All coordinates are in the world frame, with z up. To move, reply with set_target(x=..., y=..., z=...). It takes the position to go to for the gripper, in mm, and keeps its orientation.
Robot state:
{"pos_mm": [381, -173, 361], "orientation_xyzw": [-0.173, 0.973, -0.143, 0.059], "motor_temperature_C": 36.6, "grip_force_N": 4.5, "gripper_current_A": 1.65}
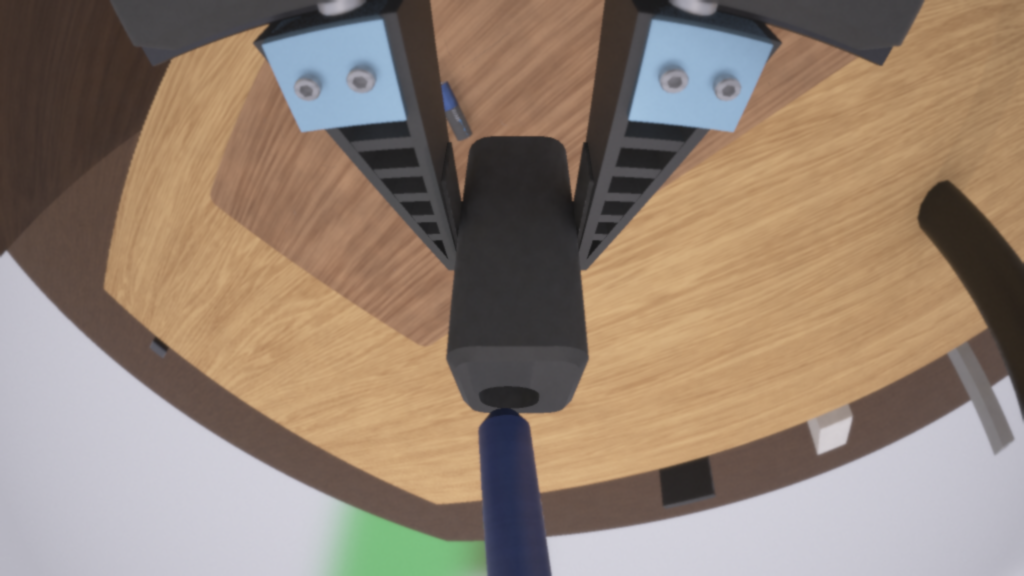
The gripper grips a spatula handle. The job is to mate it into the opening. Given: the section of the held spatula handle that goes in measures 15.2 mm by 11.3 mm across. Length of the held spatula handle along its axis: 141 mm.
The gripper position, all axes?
[381, -173, 361]
